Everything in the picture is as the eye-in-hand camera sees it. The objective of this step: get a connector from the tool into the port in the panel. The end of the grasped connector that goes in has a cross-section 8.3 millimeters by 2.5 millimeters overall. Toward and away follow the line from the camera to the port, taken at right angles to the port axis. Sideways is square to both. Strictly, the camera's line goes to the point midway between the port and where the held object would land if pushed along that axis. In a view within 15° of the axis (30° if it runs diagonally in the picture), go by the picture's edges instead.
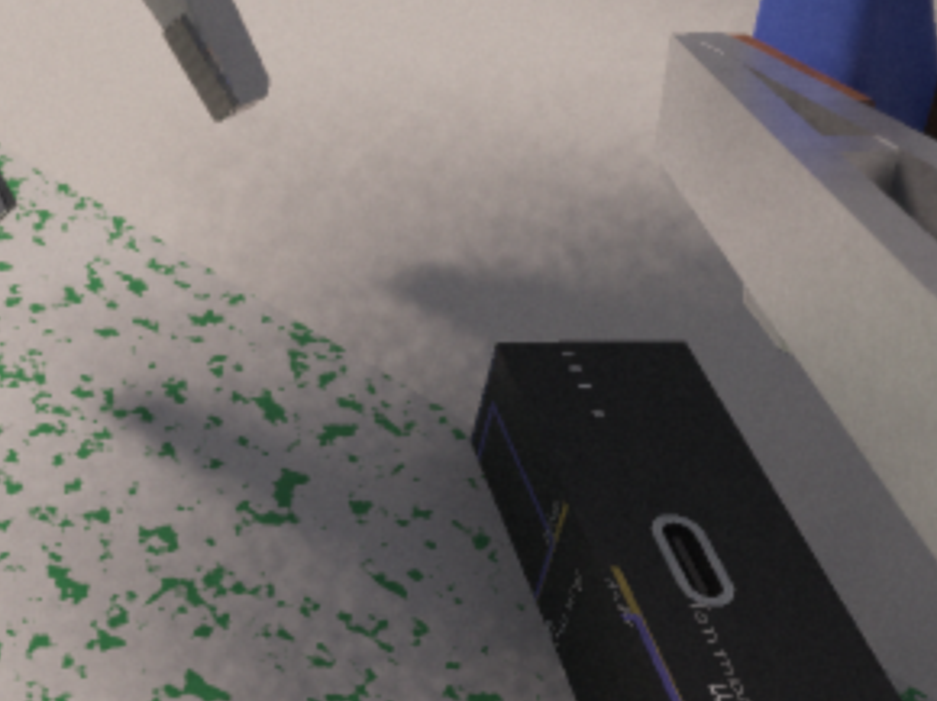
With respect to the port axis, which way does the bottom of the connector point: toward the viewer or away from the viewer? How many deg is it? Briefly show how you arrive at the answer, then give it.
If it were straight, the connector would be seen about 54° from end-on
It's seen about 56° from end-on
Its upper end leans 56 - 54 = 2° away from the viewer, so its bottom points toward the viewer
=> toward, 2 deg
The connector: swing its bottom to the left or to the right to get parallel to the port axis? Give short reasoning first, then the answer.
Bottom at (774, 325)
20 mm back along its center line: (825, 117)
If it were straight, that would be at (851, 127)
The difference has a component of 28.1 px to the left
At about 14.9 px/mm, that's 28.1 / 14.9 = 1.9 mm
Its upper end leans asin(1.9 / 20) = 5° that way, so its bottom points to the right
=> left
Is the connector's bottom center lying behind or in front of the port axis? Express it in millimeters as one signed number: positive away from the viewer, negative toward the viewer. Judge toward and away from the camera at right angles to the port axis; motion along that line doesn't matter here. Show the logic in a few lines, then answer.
Bottom at (774, 325), port at (692, 559)
Gap along the axis ≈ 31.1 mm
Pushed straight in, it lands at (676, 576)
Its miss has a component of 21.7 px toward the viewer
Scale that way ≈ 7.44 px/mm
Offset = 21.7 / 7.44 = 2.9 mm
=> -2.9
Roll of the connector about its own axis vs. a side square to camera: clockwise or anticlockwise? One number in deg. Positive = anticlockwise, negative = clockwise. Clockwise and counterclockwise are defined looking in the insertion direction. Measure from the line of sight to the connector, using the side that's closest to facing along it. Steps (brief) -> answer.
Across its bottom, its midline runs from (759, 326) to (789, 324)
Square to the camera, that would run from (757, 321) to (791, 329)
So it's rolled about 32° anticlockwise
=> +32
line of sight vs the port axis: 46 deg
